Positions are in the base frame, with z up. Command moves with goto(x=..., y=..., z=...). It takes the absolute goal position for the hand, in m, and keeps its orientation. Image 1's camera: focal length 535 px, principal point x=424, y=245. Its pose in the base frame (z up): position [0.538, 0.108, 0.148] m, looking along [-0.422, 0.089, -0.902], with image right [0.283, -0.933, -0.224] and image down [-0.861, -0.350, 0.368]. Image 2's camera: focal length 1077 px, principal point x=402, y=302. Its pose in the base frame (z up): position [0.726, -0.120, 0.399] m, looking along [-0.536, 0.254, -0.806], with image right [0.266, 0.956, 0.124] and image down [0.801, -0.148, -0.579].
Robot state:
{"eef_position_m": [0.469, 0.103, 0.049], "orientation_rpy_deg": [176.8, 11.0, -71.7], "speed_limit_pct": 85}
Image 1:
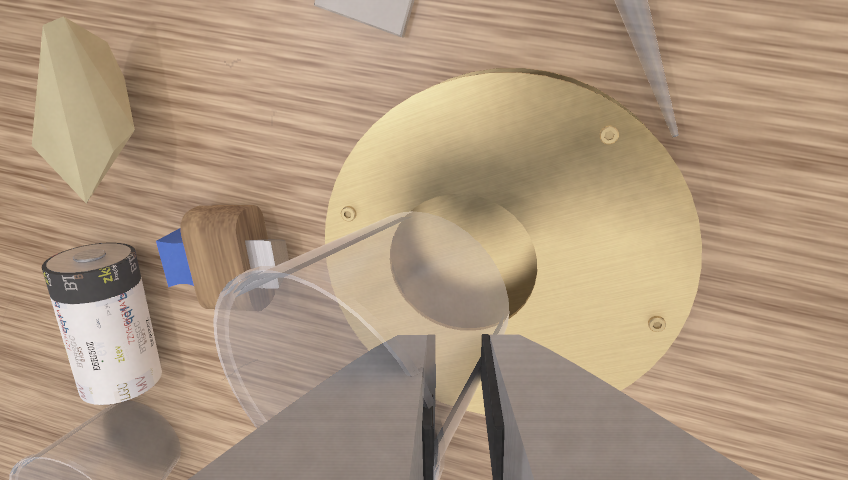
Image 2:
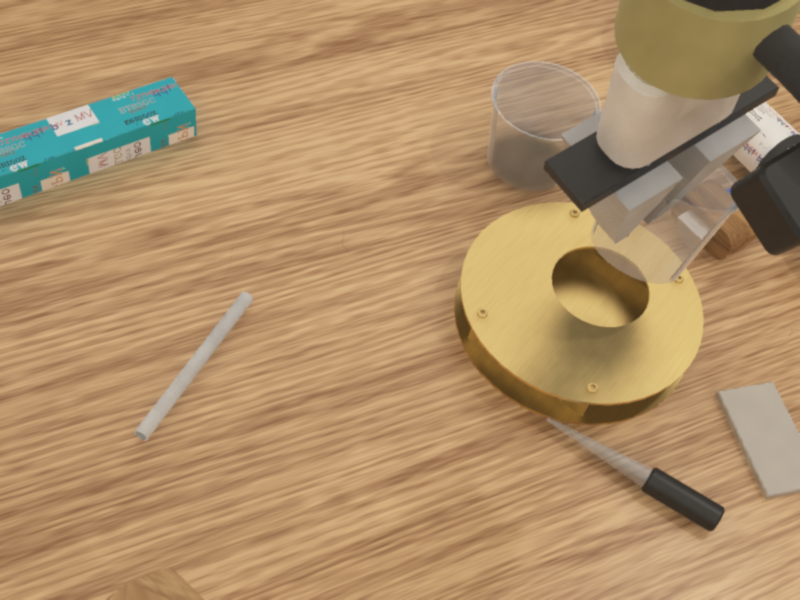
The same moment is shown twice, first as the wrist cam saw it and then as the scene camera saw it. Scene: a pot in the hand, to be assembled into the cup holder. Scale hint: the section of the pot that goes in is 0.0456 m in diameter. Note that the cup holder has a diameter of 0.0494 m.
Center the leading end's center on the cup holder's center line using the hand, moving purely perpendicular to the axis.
goto(x=0.463, y=0.098, z=0.049)
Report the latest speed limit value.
85%
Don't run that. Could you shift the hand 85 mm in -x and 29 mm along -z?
goto(x=0.384, y=0.103, z=0.020)
